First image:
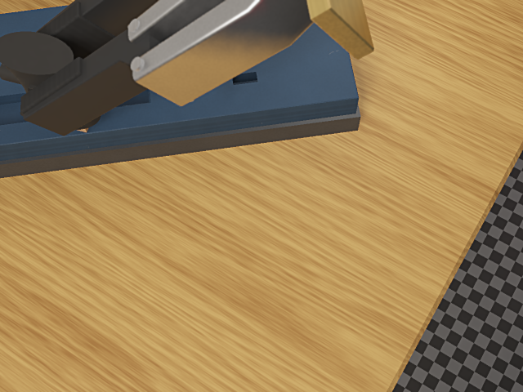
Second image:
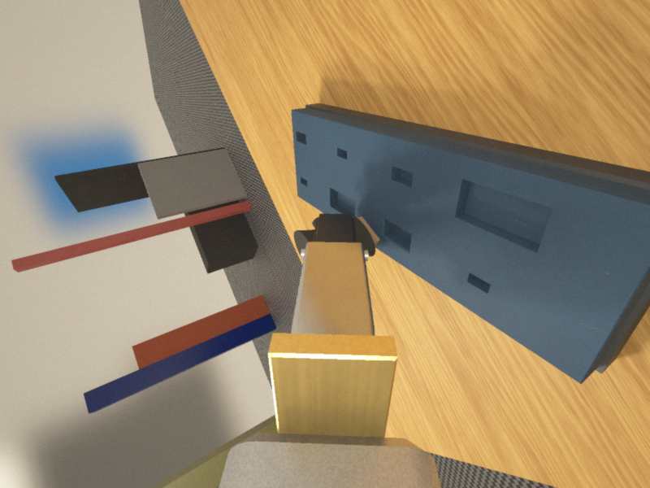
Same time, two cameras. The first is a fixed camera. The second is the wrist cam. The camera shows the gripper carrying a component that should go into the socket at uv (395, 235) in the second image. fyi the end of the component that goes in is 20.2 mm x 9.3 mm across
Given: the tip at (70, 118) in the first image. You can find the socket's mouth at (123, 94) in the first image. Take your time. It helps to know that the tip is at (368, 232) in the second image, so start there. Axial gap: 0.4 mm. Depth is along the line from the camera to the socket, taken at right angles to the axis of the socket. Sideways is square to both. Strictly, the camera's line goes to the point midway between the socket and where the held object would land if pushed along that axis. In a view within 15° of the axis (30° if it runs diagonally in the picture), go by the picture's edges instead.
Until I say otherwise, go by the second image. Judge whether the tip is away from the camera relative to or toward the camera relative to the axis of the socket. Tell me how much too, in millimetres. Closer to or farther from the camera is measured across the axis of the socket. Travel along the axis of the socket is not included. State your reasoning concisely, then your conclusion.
The second image: tip at (368, 232), socket at (395, 235)
The first image: tip at (70, 118), socket at (123, 94)
Let g be the gap along the axis, d the offset away from the second image's camera, and s the offset downward in the second image
s ≈ -7.0 mm
In the second image it looks 14.9 mm out along the axis: 0.78 g + 0.62 d + 0.01 s = 14.9
In the first image it looks -24.6 mm across the axis (right is positive): -0.94 d + 0.34 s = -24.6
Solving: g = 0.4 mm, d = 23.6 mm
So: 23.6 mm away
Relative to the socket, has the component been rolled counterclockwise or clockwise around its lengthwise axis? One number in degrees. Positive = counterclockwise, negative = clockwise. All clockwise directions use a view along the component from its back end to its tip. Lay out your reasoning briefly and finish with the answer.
Across its tip, its midline runs from (360, 221) to (377, 244)
Matched to the socket, that would run from (359, 226) to (378, 238)
So it's rolled about 25° clockwise
So: -25
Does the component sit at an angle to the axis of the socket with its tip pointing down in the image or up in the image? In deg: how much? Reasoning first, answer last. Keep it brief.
Tip at (368, 232)
10 mm back along its center line: (356, 236)
If it were straight, that would be at (355, 237)
The difference has a component of 0.4 px up in the image
At about 1.64 px/mm, that's 0.4 / 1.64 = 0.2 mm
Its back end leans asin(0.2 / 10) = 1° that way, so its tip points down in the image
So: 1 degree down
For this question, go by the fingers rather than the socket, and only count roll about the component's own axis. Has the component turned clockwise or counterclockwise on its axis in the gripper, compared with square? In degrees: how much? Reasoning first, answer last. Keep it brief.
Across its tip, its midline runs from (360, 221) to (377, 244)
Square in the fingers, that would run from (359, 226) to (378, 238)
So it's rolled about 25° clockwise
So: 25 degrees clockwise
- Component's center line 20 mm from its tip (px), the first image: (55, 91)
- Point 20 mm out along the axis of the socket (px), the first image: (111, 67)
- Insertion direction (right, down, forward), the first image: [0.04, 0.39, 0.92]
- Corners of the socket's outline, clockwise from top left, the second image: (383, 219), (410, 234), (408, 251), (382, 235)
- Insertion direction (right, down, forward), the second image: [0.84, -0.30, 0.45]
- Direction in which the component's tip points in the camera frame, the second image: [0.84, -0.27, 0.47]
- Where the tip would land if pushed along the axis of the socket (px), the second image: (369, 232)
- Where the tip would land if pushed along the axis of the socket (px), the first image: (70, 118)
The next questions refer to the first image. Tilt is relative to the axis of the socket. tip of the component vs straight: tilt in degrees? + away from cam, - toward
-2°
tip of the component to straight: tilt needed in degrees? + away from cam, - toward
+2°
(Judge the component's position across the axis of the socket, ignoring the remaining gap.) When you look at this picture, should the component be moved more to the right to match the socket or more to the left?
right
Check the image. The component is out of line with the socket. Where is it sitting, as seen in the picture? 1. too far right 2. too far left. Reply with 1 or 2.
2
